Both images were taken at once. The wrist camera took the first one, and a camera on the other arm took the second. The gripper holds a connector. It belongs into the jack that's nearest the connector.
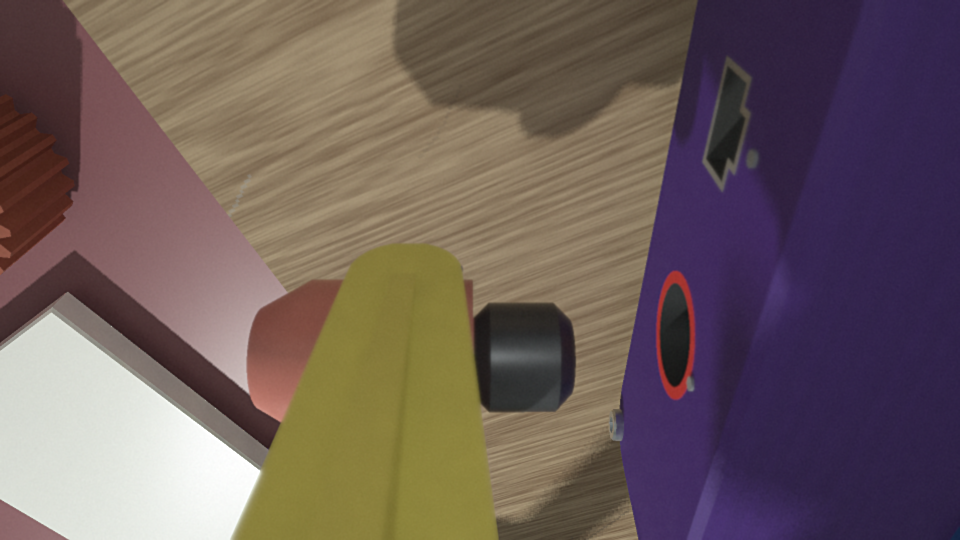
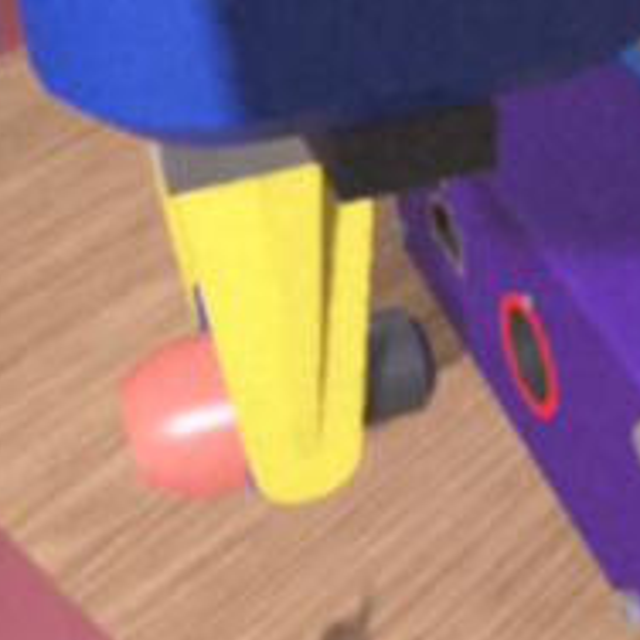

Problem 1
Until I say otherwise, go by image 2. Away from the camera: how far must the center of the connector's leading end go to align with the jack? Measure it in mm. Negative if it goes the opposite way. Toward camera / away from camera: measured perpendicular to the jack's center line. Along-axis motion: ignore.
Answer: 4.2
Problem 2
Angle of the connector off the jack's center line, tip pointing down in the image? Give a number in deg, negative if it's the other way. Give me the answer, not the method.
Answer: 1
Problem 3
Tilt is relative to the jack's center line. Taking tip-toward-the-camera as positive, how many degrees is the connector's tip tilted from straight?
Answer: -2 degrees
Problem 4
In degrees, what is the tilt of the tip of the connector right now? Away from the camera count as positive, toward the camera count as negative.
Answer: +2°
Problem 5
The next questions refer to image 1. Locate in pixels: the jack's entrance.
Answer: (673, 334)
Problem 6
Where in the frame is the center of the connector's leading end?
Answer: (569, 356)
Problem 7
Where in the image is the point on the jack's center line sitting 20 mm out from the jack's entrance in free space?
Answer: (542, 330)
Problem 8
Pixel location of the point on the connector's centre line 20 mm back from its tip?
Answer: (430, 356)
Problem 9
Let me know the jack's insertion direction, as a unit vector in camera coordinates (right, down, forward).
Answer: [1.00, 0.03, -0.01]
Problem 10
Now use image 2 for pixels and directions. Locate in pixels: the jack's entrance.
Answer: (527, 355)
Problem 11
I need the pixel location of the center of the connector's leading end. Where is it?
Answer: (423, 355)
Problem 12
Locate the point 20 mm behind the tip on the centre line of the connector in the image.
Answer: (291, 390)
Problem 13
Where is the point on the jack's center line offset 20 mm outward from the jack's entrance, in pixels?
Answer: (404, 393)
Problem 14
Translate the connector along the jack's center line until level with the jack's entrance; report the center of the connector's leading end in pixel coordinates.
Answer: (527, 324)
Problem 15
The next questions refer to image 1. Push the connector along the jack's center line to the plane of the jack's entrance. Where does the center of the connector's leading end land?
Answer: (684, 360)
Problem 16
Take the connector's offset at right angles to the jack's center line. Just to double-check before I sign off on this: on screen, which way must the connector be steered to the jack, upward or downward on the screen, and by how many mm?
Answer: Upward, 3.7 mm
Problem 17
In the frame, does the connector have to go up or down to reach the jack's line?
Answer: It has to go up in the frame.
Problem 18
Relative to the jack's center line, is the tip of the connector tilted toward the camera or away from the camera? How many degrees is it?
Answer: away, 1°
